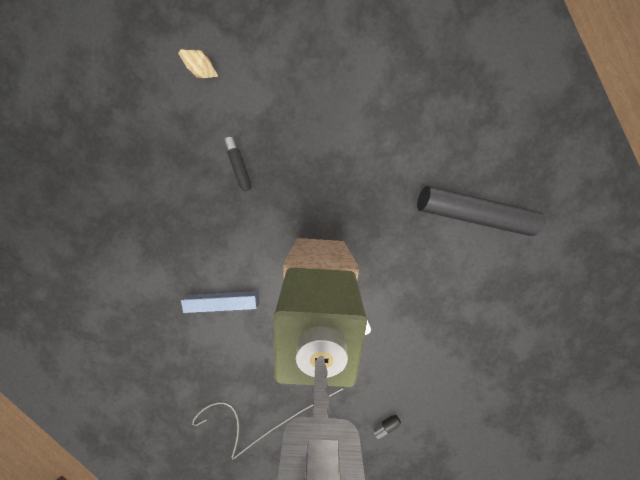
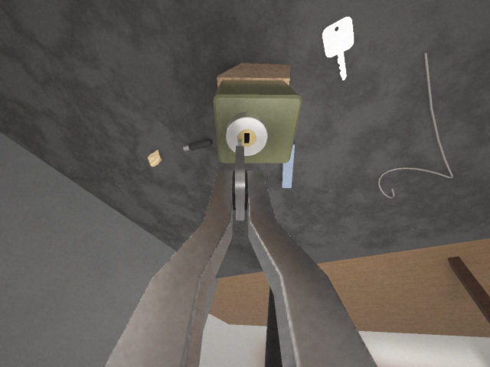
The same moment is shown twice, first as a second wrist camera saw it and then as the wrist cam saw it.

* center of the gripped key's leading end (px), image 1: (321, 357)
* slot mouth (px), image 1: (321, 360)
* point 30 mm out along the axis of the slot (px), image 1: (321, 427)
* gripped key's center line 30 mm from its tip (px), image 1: (321, 426)
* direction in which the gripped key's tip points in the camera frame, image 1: [0.01, -0.39, 0.92]
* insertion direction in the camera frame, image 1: [0.01, -0.39, 0.92]
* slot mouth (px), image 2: (246, 138)
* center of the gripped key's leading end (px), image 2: (239, 140)
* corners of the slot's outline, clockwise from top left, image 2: (244, 133), (249, 133), (249, 143), (244, 143)
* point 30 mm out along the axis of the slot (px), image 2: (248, 164)
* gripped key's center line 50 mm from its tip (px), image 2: (240, 195)
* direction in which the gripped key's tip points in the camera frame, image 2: [-0.02, -0.64, 0.77]
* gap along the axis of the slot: 2.2 mm
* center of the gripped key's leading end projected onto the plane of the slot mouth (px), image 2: (239, 138)
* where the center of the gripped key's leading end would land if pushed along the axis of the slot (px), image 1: (321, 354)
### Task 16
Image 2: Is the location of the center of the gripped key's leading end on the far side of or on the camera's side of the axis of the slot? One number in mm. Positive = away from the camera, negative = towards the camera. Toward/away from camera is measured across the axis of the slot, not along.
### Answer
0.2
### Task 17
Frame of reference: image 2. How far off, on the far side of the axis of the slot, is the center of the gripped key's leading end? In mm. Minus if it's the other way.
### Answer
0.2
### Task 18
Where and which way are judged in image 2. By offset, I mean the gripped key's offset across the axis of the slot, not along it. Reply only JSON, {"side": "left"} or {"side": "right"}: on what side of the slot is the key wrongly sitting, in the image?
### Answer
{"side": "left"}
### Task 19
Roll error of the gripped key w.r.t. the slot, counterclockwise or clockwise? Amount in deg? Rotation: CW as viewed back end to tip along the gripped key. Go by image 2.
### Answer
0 degrees
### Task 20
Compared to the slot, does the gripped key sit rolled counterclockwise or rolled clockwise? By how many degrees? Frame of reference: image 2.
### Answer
0 degrees
